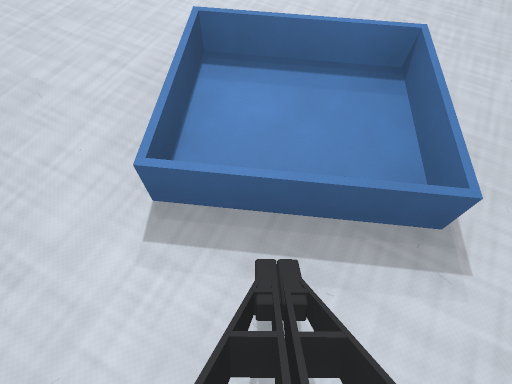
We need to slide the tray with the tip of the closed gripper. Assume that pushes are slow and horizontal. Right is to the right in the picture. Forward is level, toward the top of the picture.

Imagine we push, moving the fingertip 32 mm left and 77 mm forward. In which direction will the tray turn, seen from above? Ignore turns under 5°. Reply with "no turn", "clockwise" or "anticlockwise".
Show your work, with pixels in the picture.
The push goes from (276, 266) to (209, 117).
In the picture, it goes mostly up.
The center of mass is at (300, 112). Projected to the push's height, it's at (302, 105).
The push's line passes left of the center of mass.
Pushing up, left of the center of mass, turns it clockwise.
Answer: clockwise

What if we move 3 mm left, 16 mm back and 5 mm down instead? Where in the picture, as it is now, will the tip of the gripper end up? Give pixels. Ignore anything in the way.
(267, 313)

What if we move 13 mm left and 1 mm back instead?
(242, 269)

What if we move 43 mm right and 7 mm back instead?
(391, 286)

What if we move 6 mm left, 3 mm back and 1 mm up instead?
(259, 274)

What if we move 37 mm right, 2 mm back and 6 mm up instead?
(377, 268)

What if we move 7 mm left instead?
(258, 266)
